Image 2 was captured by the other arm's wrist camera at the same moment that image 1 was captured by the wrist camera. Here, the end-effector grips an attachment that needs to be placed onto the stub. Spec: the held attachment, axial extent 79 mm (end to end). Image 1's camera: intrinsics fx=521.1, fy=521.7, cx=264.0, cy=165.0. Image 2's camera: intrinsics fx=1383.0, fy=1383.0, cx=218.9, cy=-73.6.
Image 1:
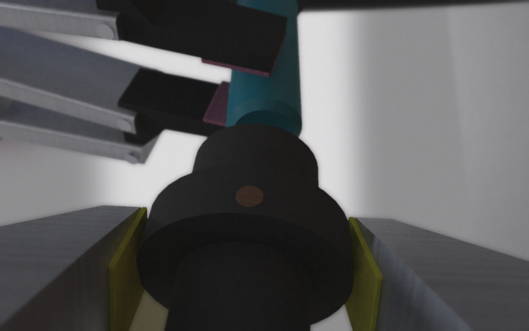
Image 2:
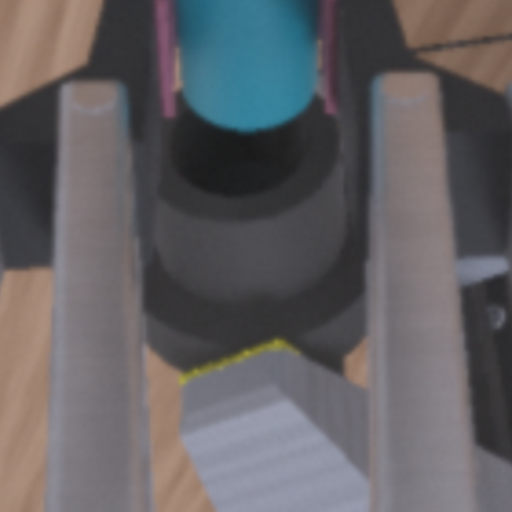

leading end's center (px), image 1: [256, 169]
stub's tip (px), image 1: [264, 132]
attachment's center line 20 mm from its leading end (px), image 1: [248, 238]
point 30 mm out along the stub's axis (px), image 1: [261, 234]
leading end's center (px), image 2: [239, 141]
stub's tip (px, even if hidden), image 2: [249, 84]
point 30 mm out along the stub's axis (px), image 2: [252, 209]
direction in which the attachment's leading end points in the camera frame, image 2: [-0.10, -0.76, -0.64]
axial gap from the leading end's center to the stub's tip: 10.8 mm
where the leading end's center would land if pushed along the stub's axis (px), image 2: [237, 92]
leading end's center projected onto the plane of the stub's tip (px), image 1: [257, 136]
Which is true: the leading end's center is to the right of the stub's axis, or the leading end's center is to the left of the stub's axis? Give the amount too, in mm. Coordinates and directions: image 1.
left, 1.6 mm
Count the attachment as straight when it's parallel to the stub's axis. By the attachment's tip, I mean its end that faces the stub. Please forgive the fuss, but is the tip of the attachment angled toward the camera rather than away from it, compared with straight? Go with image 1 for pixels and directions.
No
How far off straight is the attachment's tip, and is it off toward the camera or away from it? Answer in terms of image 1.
4°, away from the camera
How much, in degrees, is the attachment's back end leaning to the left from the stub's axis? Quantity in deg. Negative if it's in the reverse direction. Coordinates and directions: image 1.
3
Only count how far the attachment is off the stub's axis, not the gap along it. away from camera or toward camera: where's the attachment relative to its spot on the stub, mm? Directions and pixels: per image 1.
away from camera, 1.6 mm
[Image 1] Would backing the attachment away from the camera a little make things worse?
Yes
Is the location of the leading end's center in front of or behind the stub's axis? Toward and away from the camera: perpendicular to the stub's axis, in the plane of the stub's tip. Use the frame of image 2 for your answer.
in front
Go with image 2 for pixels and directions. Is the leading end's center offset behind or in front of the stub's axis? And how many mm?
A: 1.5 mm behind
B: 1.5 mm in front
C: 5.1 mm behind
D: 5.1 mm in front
B
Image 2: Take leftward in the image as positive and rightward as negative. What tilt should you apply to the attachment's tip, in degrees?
-3°
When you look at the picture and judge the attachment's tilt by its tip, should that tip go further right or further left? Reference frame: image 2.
The tip should go further right.
